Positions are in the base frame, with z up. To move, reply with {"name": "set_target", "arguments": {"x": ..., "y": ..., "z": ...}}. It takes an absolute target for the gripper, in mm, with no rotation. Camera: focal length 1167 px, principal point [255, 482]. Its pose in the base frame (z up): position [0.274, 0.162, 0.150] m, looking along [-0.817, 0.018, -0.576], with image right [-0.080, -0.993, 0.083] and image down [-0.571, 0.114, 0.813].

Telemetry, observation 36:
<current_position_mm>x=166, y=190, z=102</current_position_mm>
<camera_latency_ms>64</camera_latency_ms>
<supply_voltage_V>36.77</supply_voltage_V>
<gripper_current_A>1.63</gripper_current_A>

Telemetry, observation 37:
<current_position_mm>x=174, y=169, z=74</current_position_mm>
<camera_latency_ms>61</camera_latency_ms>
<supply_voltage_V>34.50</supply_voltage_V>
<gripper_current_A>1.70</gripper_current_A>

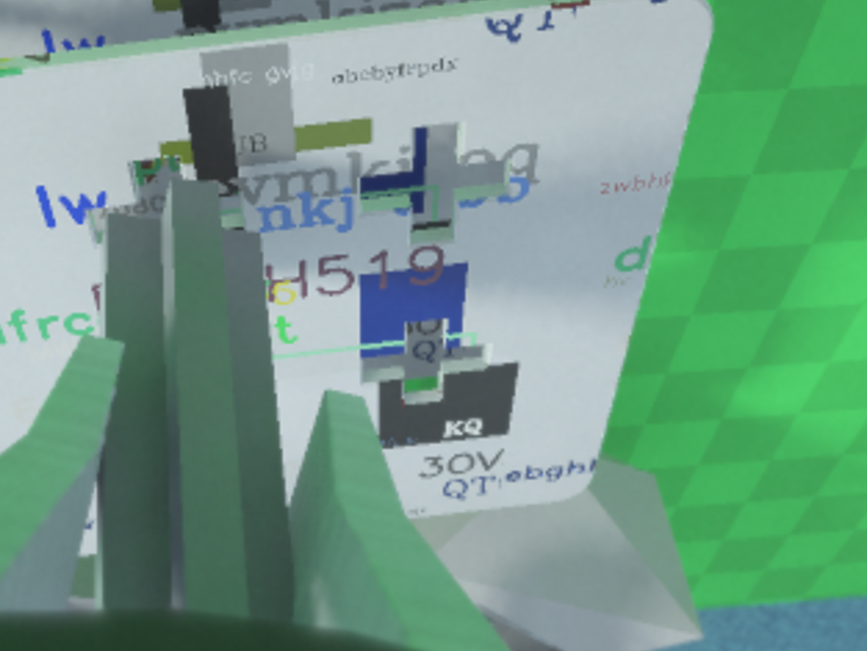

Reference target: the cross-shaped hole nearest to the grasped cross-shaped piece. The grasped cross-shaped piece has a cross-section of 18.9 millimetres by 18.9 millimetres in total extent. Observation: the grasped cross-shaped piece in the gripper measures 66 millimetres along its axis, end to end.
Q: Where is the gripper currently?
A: x=174, y=169, z=74
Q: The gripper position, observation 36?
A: x=166, y=190, z=102
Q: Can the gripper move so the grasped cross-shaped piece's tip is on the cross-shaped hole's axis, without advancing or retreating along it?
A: {"name": "set_target", "arguments": {"x": 172, "y": 171, "z": 74}}
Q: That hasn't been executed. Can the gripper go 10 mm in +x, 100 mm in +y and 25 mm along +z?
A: {"name": "set_target", "arguments": {"x": 184, "y": 269, "z": 99}}
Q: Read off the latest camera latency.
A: 61 ms
